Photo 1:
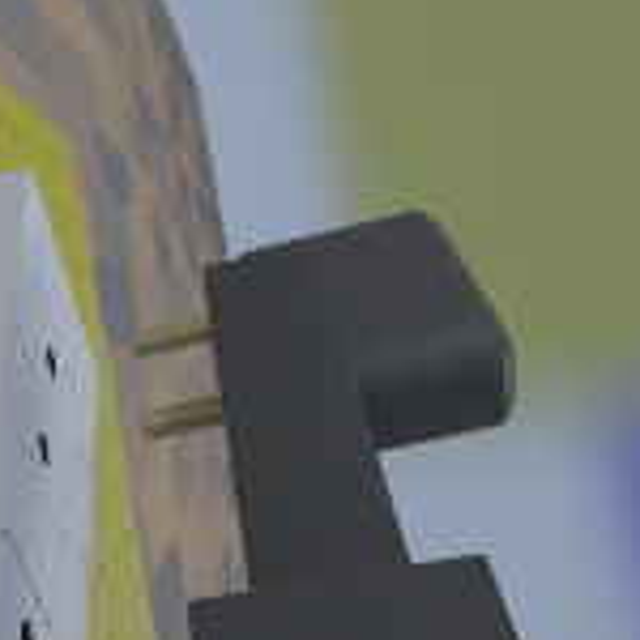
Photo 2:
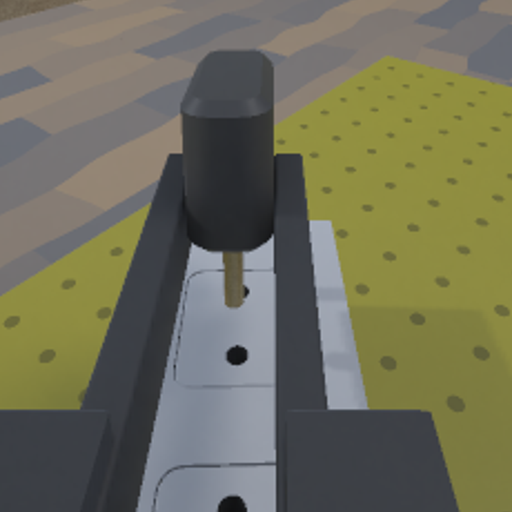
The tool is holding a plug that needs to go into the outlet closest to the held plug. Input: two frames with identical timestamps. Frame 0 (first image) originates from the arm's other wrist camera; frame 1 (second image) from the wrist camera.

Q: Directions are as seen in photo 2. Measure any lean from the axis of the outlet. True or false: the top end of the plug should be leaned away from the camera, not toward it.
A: False
